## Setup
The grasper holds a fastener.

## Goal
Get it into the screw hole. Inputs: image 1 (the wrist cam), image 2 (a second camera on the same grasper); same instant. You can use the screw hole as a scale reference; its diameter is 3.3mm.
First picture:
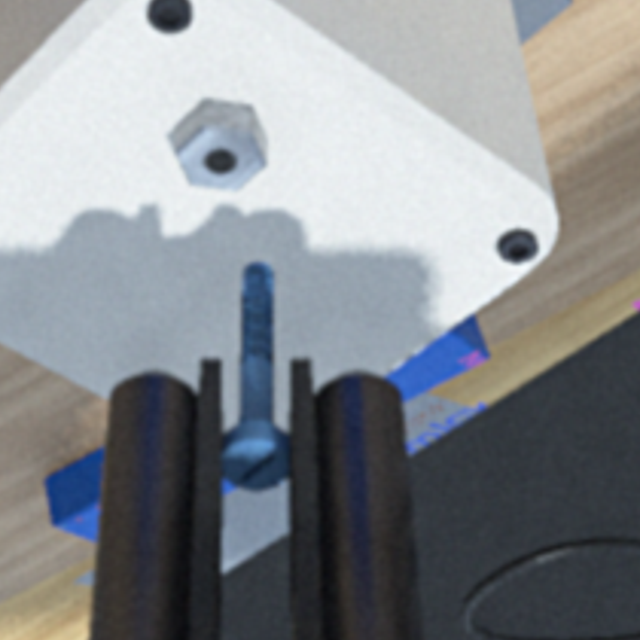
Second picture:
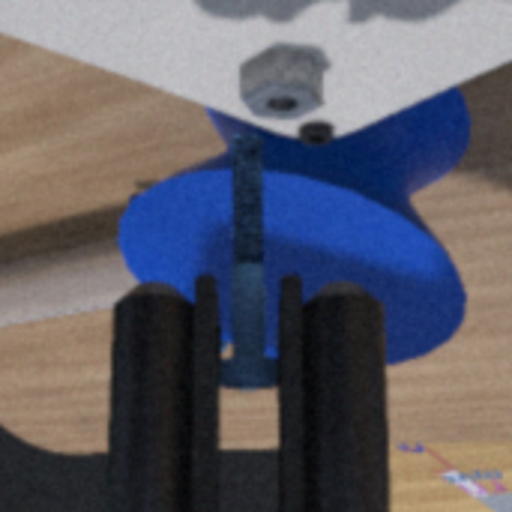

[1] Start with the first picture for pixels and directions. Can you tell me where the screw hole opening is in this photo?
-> (220, 161)
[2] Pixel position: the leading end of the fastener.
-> (258, 273)
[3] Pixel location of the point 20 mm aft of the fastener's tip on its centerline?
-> (256, 435)
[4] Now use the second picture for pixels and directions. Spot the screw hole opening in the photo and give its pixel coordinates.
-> (282, 103)
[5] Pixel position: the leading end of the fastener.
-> (247, 138)
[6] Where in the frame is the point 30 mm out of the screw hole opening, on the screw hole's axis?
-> (284, 389)
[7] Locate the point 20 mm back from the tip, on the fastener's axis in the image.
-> (248, 347)
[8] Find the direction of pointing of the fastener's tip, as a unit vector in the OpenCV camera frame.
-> [-0.01, -0.99, 0.12]
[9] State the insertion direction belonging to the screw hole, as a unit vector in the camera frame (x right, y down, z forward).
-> [-0.01, -0.97, 0.22]
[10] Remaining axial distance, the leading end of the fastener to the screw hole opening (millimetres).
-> 7 mm
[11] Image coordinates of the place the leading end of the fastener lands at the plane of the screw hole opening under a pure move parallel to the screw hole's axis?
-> (247, 71)
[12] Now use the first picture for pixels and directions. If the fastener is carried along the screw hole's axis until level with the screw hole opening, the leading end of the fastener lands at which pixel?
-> (258, 216)
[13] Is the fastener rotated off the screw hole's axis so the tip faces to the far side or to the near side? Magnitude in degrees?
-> far side, 6°
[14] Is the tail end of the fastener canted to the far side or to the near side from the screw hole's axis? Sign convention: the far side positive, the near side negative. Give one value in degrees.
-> -6
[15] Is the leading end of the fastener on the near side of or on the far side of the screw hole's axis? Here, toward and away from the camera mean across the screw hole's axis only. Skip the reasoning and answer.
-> far side
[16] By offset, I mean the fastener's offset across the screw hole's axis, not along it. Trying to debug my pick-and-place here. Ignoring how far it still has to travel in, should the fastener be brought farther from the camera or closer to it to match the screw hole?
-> Closer
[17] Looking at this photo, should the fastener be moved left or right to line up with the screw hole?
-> It should be moved left.
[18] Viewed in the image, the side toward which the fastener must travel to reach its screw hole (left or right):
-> Left
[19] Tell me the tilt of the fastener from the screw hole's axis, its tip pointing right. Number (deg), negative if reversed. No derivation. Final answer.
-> 0
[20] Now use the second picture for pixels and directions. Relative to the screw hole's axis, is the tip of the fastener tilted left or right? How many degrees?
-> 0°
